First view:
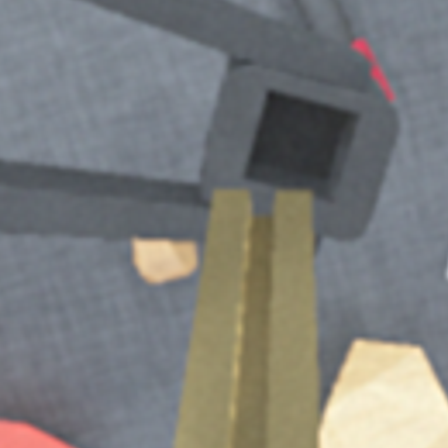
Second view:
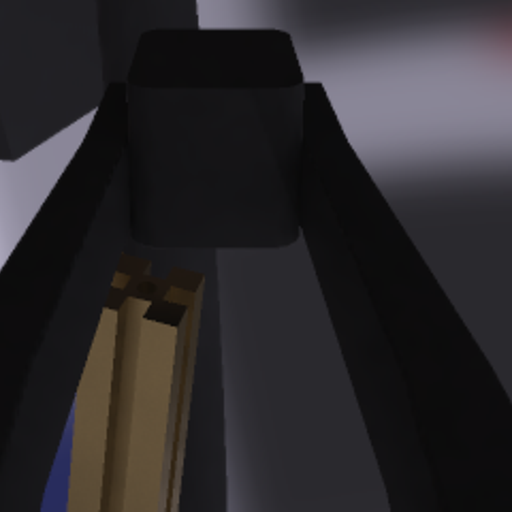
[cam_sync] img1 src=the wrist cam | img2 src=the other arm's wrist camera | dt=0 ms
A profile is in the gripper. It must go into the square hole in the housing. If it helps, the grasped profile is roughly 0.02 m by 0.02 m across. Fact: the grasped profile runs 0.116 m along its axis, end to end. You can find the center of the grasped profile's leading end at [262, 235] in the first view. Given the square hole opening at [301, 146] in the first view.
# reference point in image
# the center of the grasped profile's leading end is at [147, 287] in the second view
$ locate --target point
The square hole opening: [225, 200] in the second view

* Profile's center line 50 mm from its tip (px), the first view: [256, 346]
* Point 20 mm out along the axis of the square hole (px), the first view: [305, 168]
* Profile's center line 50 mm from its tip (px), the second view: [127, 485]
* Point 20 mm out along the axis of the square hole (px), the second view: [225, 284]
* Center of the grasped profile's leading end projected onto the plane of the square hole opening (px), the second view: [145, 210]
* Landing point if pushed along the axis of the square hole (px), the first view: [261, 211]
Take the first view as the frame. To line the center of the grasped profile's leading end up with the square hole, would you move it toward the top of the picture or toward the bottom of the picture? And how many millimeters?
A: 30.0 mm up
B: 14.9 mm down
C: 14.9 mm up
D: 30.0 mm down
C
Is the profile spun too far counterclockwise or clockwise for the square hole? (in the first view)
Counterclockwise
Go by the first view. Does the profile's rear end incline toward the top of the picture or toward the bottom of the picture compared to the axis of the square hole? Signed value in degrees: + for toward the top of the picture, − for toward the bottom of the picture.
-5.8
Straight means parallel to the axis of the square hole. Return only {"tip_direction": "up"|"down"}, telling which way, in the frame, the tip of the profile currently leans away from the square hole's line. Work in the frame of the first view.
{"tip_direction": "up"}
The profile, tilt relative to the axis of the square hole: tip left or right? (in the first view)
Right
